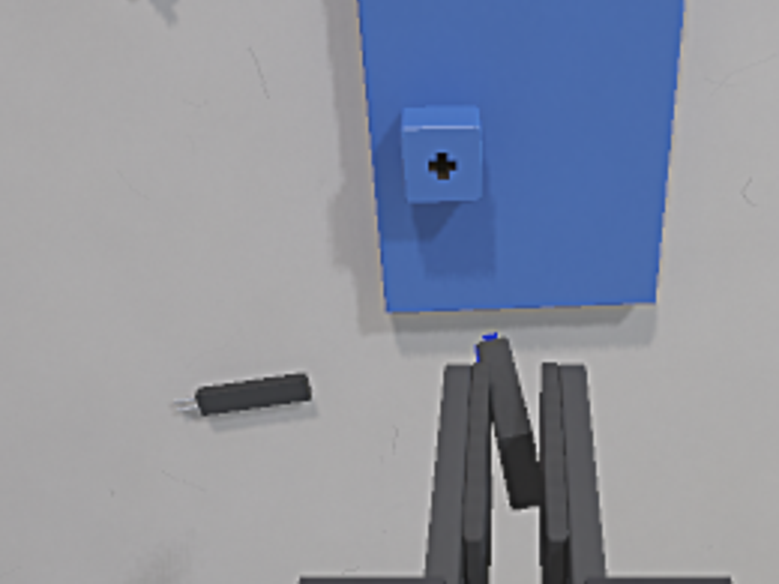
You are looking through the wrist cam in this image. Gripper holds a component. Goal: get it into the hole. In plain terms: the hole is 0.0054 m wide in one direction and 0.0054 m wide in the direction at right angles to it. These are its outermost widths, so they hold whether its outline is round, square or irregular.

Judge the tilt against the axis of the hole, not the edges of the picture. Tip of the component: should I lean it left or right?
Right.
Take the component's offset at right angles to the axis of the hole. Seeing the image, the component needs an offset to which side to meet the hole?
The left
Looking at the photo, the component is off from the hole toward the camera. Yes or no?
No
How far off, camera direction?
2.9 mm too far from the camera.
